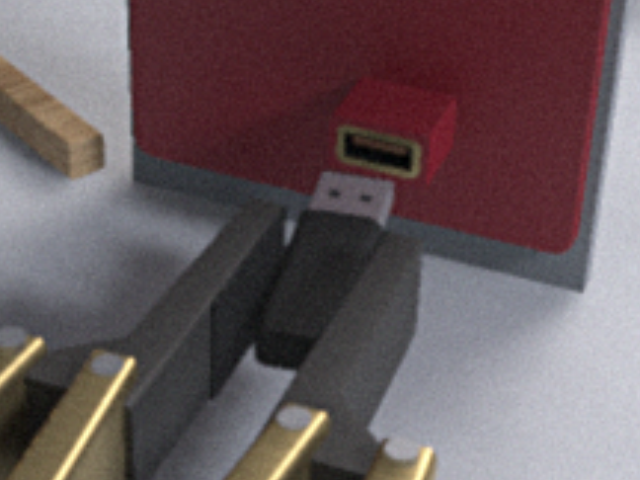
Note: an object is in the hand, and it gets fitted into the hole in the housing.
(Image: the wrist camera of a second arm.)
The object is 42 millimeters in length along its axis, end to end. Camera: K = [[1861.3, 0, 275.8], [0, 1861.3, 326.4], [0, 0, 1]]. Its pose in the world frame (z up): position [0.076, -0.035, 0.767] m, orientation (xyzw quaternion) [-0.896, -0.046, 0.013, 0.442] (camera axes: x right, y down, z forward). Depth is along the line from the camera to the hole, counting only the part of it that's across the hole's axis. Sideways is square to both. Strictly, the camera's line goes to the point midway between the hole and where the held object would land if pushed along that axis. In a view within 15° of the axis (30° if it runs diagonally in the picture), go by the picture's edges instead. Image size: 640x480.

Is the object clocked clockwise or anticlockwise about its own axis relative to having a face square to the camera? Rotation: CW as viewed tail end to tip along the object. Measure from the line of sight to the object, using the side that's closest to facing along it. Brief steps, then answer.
Across its tip, its midline runs from [322, 181] to [392, 191]
Square to the camera, that would run from [323, 174] to [391, 198]
So it's rolled about 15° anticlockwise
So: anticlockwise
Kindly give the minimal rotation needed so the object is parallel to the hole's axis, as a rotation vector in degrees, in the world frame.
[-4, 1, -8]
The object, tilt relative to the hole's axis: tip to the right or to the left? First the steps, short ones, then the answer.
Tip at [357, 186]
30 mm back along its center line: [315, 301]
If it were straight, that would be at [289, 283]
The difference has a component of 31.4 px to the right
At about 6.45 px/mm, that's 31.4 / 6.45 = 4.9 mm
Its tail end leans asin(4.9 / 30) = 9° that way, so its tip points to the left
So: left
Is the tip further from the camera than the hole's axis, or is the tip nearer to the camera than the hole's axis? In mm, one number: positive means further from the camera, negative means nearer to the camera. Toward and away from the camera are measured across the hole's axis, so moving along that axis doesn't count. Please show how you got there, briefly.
Tip at [357, 186], hole at [378, 151]
Gap along the axis ≈ 10.0 mm
Pushed straight in, it lands at [378, 157]
Its miss has a component of 4.4 px further from the camera
Scale that way ≈ 4.75 px/mm
Offset = 4.4 / 4.75 = 0.9 mm
So: 0.9
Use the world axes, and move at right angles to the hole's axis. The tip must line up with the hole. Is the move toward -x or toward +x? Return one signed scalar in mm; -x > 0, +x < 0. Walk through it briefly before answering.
Move to the right ≈ -0.5 mm, along [0.85, -0.26, -0.45]
Move further from the camera ≈ -0.9 mm, along [-0.43, 0.13, -0.89]
x: -0.5 × 0.85 + -0.9 × -0.43 = 0.0 mm
So: 0.0
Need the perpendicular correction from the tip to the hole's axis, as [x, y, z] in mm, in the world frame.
[-0.1, 0.0, 1.1]
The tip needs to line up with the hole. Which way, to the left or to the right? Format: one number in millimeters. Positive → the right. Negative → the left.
-0.5
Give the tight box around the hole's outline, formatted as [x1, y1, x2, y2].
[343, 131, 414, 172]
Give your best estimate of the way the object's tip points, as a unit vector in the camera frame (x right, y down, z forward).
[0.25, -0.65, 0.72]
